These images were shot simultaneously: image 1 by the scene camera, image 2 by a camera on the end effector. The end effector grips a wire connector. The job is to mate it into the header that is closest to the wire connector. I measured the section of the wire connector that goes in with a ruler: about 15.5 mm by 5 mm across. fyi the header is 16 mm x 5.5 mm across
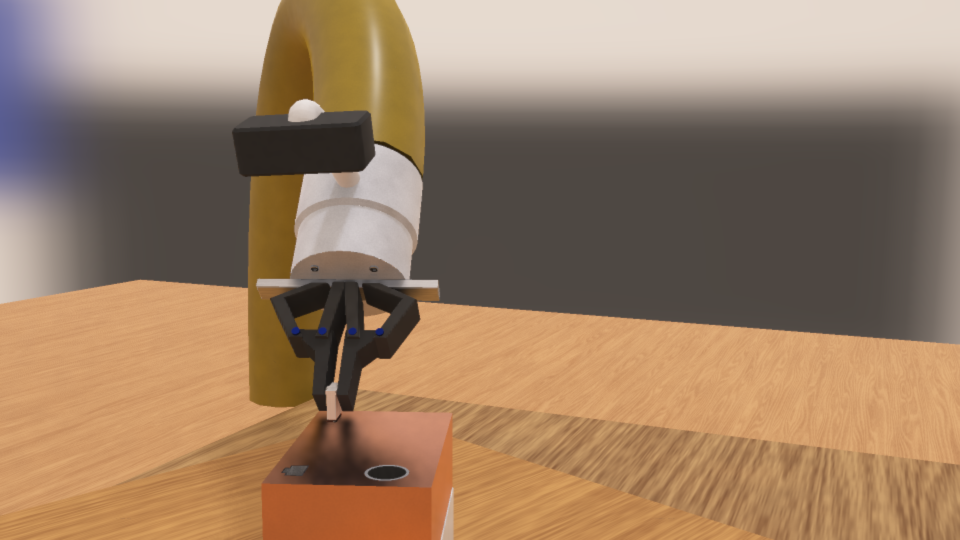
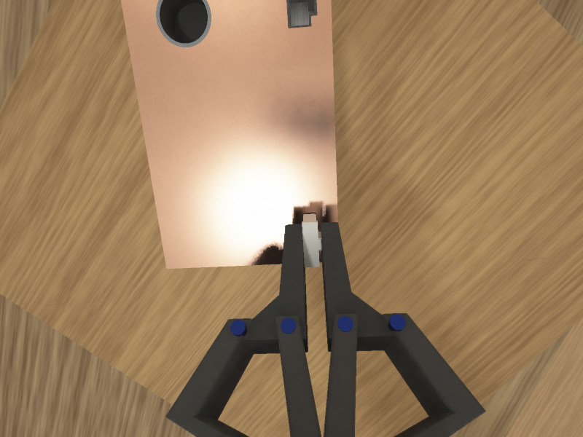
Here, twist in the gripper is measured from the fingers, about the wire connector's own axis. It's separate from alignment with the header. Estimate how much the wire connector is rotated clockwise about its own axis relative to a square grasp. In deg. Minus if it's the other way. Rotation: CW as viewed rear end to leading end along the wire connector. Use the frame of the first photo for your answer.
0
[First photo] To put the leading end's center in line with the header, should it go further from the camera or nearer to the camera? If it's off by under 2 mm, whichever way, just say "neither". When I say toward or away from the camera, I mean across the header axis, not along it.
neither
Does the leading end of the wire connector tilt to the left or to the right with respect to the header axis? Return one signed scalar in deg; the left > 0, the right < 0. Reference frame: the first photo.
0
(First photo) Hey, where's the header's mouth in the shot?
[334, 417]
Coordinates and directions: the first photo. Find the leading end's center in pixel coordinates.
[334, 415]
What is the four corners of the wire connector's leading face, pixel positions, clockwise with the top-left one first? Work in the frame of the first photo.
[333, 411], [342, 411], [336, 420], [326, 419]
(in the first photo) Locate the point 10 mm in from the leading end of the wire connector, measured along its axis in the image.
[334, 397]
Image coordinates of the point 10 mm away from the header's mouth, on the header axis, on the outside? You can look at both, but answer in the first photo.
[334, 399]
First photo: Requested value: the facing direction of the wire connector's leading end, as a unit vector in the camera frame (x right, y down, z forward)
[0.00, 0.99, 0.14]
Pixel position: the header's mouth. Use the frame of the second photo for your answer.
[310, 231]
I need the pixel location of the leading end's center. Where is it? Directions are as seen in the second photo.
[310, 232]
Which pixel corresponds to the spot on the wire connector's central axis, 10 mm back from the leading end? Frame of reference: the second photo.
[310, 239]
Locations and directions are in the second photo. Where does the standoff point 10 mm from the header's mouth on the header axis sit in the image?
[310, 239]
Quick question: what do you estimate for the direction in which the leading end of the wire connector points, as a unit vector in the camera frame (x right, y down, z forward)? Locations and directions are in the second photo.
[0.04, -0.25, 0.97]
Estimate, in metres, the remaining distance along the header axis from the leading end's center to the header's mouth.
0.001 m
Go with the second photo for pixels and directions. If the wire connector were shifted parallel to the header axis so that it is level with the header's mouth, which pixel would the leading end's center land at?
[310, 231]
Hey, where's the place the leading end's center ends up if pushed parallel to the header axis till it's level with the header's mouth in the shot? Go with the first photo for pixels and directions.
[334, 417]
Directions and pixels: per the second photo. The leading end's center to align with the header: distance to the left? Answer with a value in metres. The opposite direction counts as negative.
0.000
